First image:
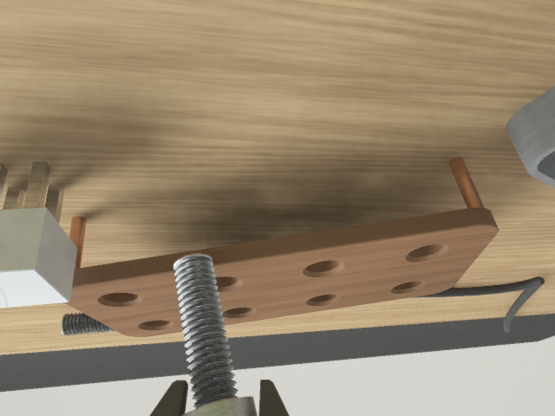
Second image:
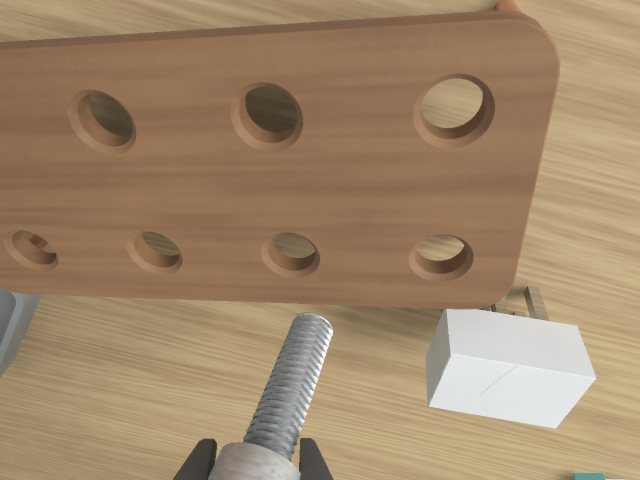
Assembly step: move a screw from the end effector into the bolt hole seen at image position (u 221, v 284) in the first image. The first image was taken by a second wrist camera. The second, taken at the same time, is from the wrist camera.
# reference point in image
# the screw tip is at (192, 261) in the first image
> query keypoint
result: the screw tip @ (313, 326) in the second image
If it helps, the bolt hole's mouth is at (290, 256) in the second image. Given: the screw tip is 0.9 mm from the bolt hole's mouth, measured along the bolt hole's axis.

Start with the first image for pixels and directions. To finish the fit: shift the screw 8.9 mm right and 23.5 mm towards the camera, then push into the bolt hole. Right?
No. That move goes the wrong way. Tilt the screw's back end 8° left, pivoting on its tip. Move the screw 8.9 mm right and 23.5 mm away from the camera. Then push it straight in.
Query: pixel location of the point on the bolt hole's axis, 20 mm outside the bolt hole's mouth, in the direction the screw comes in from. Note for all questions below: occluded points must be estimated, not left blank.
(224, 342)
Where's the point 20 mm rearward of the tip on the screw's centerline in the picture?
(203, 326)
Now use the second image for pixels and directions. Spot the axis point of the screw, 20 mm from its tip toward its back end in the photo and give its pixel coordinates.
(291, 385)
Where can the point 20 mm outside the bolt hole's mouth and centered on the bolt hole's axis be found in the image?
(273, 315)
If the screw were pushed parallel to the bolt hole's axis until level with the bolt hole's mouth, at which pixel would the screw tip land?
(313, 323)
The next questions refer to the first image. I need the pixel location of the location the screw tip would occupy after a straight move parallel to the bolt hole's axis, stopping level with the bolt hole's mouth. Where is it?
(192, 258)
